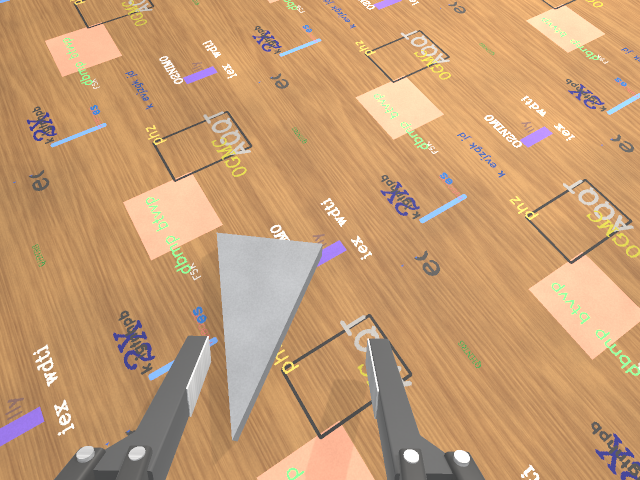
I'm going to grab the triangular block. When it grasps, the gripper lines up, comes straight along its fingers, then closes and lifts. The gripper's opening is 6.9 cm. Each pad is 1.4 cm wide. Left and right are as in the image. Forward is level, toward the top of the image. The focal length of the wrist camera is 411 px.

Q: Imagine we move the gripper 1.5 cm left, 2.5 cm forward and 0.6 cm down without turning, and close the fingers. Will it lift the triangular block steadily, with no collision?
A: Yes

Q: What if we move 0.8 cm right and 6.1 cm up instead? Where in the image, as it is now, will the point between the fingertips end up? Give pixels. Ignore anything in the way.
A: (305, 306)

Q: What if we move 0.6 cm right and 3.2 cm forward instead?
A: (304, 282)

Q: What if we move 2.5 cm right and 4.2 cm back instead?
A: (347, 457)

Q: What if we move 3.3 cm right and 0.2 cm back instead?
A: (363, 354)
